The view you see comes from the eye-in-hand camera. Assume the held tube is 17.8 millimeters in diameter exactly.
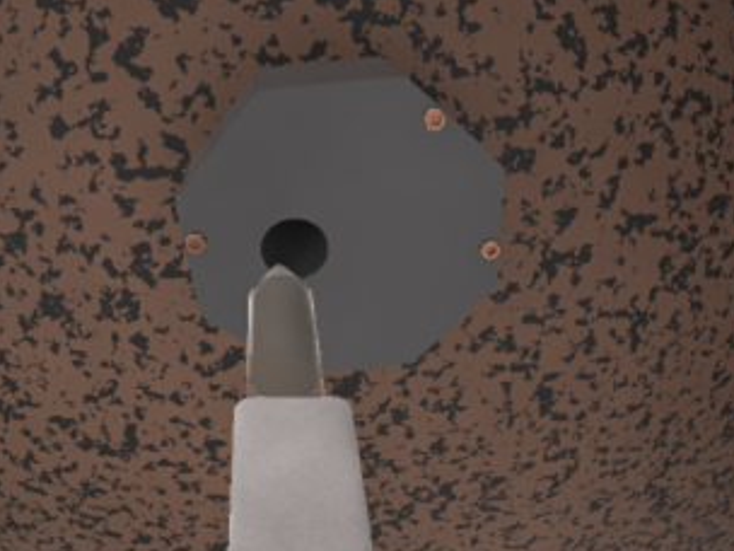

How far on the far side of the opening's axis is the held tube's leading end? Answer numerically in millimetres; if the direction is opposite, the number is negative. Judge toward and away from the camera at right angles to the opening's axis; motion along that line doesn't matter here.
1

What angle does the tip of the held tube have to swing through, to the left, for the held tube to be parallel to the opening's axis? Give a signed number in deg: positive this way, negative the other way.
-1

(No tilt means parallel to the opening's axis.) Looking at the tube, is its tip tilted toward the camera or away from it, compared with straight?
toward

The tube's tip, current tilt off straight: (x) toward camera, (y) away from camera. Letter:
x

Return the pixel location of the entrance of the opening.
[294, 249]

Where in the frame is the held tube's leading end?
[279, 271]

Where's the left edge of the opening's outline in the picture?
[260, 251]

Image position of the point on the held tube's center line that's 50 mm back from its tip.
[285, 385]

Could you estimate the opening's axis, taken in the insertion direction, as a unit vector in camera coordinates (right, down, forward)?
[0.02, -0.58, 0.81]

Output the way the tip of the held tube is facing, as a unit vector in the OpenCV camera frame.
[0.00, -0.62, 0.78]

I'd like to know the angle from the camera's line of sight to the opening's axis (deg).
27°

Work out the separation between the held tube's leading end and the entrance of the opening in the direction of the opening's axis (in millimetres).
11 mm

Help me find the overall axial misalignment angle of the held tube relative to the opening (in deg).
3°
